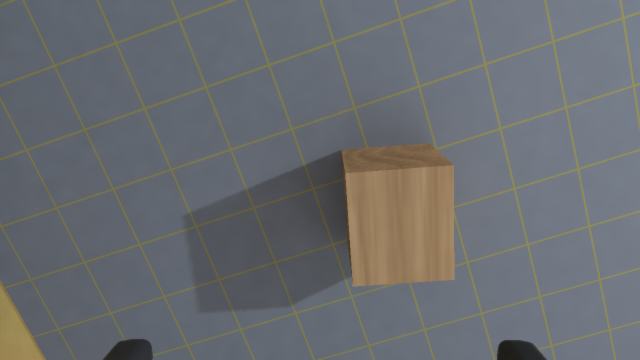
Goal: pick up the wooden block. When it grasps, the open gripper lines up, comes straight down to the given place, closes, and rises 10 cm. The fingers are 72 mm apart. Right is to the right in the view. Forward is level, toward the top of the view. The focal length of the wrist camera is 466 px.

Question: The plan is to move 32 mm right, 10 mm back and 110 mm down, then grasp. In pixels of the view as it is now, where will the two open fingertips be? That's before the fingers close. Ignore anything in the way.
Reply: (315, 216) and (479, 216)

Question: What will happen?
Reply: It's held firmly, and lifts cleanly.

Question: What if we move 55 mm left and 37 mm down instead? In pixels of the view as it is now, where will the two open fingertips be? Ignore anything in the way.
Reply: (8, 269) and (259, 269)
